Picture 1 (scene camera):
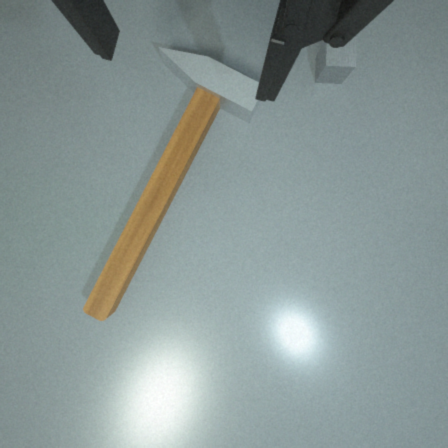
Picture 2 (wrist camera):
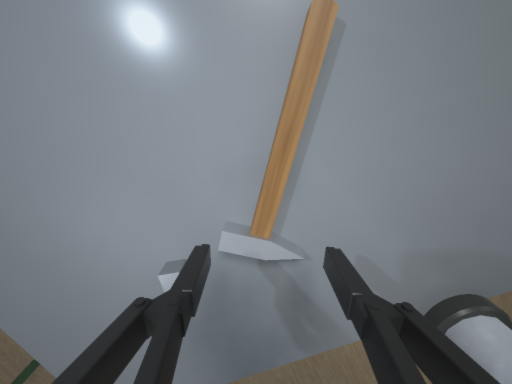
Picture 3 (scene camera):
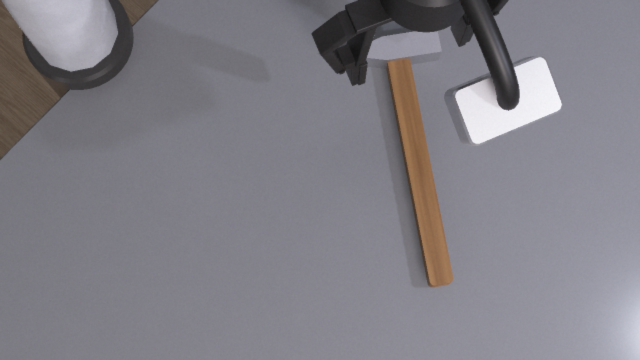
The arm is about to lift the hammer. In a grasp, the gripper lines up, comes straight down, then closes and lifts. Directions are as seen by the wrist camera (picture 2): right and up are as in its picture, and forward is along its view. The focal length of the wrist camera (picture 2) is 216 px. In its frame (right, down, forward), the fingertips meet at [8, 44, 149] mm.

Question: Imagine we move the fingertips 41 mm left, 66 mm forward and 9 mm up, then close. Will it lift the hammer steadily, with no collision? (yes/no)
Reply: no

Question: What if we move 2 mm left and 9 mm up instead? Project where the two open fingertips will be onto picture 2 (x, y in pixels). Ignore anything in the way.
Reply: [207, 241] and [321, 243]

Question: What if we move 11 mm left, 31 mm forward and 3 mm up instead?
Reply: [204, 239] and [298, 241]
